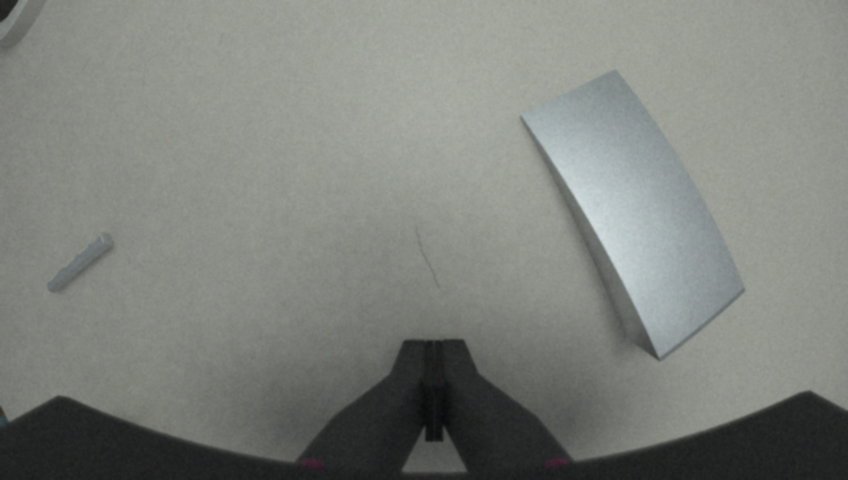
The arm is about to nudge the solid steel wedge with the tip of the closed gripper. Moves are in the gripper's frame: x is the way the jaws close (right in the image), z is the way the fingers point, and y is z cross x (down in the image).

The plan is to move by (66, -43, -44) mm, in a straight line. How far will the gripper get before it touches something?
All the way

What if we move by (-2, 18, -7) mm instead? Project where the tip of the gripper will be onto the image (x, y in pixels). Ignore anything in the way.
(429, 416)

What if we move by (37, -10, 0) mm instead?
(536, 335)
